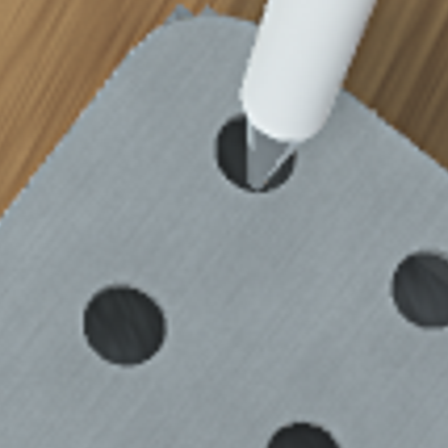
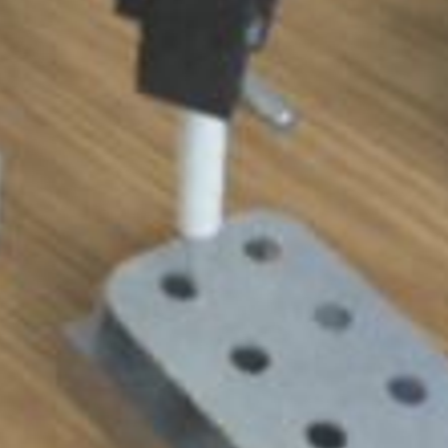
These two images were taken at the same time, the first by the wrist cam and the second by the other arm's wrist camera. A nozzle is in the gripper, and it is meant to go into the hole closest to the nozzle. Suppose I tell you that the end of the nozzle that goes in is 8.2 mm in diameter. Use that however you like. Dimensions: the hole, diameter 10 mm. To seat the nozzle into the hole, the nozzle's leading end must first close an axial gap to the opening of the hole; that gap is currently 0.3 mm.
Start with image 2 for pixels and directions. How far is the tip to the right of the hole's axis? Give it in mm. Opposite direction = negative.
+4.0
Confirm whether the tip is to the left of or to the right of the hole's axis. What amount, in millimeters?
4.0 mm right
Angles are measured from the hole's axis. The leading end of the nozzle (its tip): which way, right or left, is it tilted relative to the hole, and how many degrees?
Right, 9°
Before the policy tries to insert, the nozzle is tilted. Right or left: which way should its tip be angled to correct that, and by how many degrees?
Left, 9 degrees
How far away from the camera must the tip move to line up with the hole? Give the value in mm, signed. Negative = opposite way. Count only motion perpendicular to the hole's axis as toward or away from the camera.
+0.6
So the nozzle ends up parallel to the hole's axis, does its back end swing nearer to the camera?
Yes
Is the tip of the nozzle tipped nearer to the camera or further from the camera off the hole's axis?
Nearer
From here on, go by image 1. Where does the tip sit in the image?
(255, 183)
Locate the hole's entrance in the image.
(256, 151)
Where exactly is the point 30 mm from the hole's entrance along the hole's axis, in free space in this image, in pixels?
(289, 50)
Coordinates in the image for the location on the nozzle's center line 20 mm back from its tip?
(287, 95)
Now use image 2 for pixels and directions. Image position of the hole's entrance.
(179, 285)
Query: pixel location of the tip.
(195, 290)
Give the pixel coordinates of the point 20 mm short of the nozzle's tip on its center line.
(197, 221)
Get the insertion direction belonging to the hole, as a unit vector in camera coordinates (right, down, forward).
[-0.19, 0.65, 0.74]
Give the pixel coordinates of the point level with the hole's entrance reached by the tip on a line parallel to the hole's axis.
(195, 290)
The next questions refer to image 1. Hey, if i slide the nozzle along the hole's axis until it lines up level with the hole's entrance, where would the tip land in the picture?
(255, 184)
